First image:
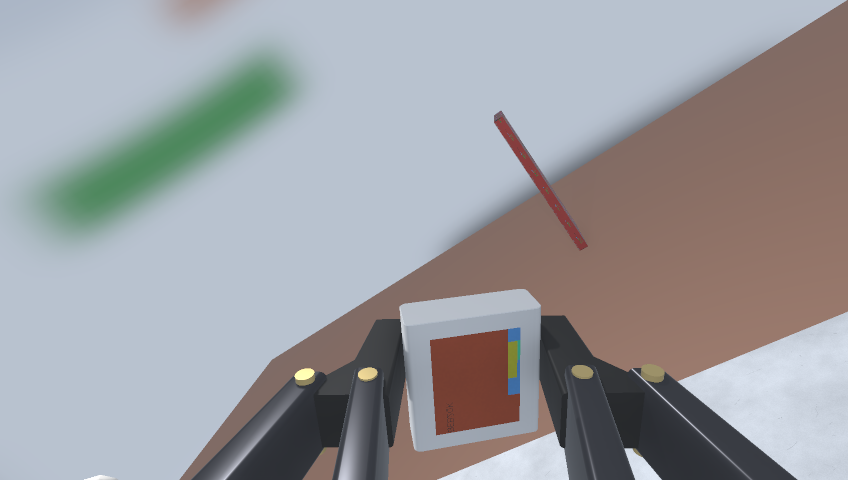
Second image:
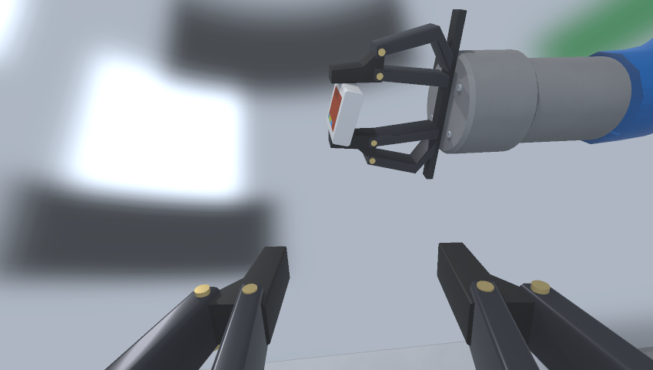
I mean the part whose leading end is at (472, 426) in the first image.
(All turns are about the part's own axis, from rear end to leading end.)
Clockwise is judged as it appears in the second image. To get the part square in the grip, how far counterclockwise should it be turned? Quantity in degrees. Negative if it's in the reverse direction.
+13.1
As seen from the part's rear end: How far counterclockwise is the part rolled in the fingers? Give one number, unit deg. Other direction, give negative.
+13.1
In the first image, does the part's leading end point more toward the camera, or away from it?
away
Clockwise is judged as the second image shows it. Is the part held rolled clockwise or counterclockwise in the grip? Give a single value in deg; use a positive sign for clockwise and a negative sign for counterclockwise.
+13.1
